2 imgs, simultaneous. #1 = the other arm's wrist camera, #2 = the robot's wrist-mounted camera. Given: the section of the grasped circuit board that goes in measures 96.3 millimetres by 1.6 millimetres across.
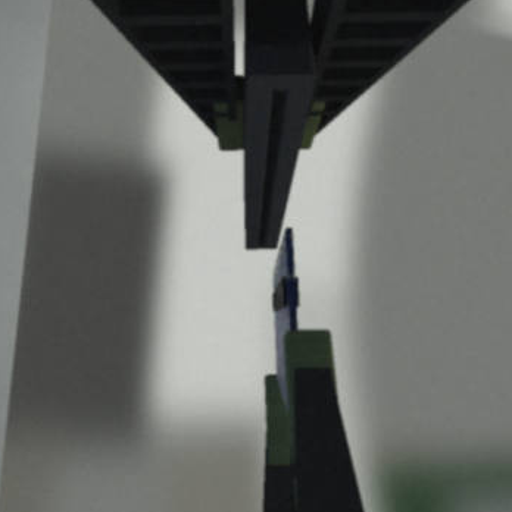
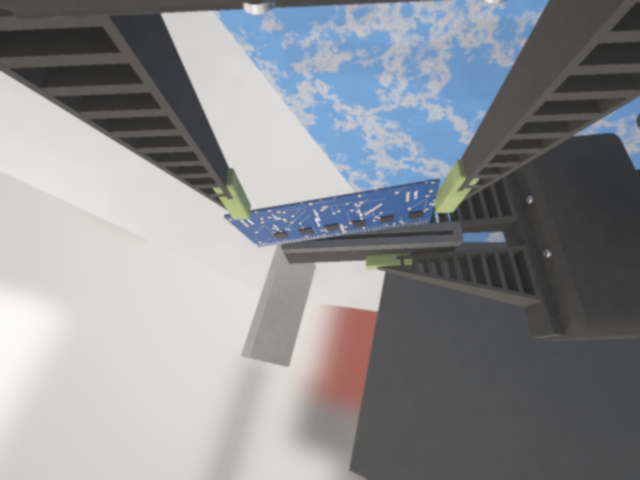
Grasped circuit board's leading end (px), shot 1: (279, 256)
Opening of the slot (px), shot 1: (267, 194)
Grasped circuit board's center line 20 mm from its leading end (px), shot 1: (282, 322)
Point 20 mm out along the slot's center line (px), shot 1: (271, 261)
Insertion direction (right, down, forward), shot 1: [-0.02, -0.90, 0.44]
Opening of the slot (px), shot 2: (370, 235)
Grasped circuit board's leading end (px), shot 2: (339, 234)
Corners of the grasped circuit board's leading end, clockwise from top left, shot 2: (262, 244), (424, 220), (424, 223), (262, 246)
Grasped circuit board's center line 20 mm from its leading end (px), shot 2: (333, 219)
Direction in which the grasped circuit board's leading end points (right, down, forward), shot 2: [0.22, 0.37, 0.90]
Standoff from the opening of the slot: 13.3 mm
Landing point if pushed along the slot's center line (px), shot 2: (339, 243)
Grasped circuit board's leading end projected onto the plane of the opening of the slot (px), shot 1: (277, 217)
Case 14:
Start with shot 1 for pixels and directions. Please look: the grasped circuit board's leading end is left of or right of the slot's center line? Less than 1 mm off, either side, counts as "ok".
Right
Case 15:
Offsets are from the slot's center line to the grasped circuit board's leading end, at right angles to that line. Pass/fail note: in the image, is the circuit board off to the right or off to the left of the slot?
Off to the right
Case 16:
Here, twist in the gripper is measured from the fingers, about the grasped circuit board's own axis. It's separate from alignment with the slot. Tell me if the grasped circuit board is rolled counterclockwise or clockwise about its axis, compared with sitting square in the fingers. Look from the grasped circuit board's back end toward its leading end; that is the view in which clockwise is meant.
Counterclockwise
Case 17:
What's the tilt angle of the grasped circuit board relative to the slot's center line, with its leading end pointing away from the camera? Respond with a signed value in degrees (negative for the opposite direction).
-9
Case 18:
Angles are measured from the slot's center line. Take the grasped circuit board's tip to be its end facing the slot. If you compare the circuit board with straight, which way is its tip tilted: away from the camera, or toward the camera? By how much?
Toward the camera, 9 degrees
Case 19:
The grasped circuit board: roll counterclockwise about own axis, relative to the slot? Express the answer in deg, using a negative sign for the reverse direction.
2
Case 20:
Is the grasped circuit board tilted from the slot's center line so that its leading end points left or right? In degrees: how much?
1° right
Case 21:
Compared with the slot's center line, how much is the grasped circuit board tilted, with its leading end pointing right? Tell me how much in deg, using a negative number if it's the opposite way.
1
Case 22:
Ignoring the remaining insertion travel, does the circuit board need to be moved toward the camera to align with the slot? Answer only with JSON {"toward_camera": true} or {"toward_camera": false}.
{"toward_camera": true}
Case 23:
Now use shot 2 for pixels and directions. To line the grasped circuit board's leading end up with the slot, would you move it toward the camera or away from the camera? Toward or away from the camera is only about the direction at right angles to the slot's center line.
Away
